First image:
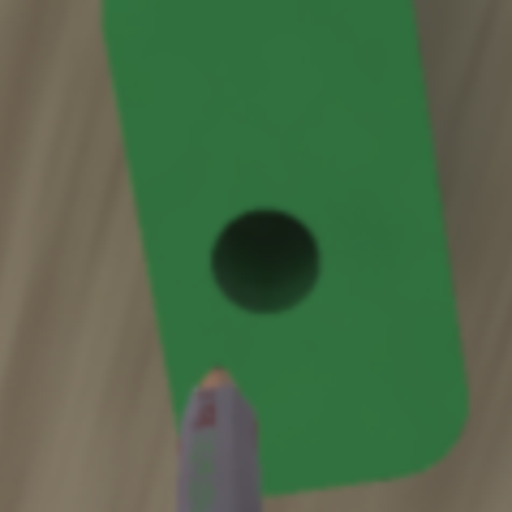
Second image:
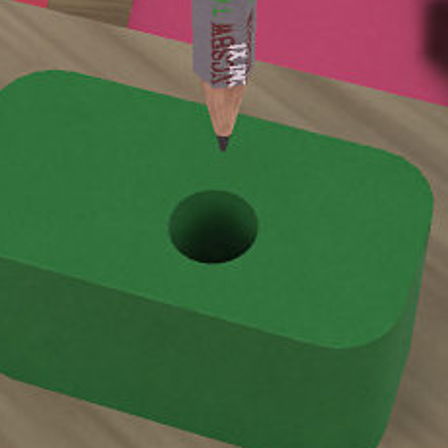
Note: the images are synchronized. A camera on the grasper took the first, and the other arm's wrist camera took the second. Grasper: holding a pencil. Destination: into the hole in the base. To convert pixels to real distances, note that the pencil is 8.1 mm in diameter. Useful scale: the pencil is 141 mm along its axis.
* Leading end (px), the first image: [218, 367]
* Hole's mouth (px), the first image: [265, 262]
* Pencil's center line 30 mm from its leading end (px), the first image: [218, 467]
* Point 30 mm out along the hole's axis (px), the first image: [260, 334]
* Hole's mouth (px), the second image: [213, 226]
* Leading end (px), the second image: [223, 149]
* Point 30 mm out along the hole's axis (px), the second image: [208, 101]
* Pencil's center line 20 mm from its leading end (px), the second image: [224, 47]
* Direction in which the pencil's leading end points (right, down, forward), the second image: [-0.03, 0.65, 0.76]
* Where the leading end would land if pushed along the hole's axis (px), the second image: [226, 261]
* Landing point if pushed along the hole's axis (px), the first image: [228, 297]

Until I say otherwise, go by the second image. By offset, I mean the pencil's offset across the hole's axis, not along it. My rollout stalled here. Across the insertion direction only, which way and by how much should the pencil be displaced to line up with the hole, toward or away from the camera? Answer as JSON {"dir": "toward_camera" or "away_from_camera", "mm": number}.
{"dir": "away_from_camera", "mm": 6.5}

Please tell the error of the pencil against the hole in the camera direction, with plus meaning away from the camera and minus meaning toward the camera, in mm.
-6.5 mm

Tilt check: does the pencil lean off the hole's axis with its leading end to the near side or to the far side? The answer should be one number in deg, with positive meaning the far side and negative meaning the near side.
-2

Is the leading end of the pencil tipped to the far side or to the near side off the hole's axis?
Near side

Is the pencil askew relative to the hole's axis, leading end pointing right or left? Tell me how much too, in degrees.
Left, 1°
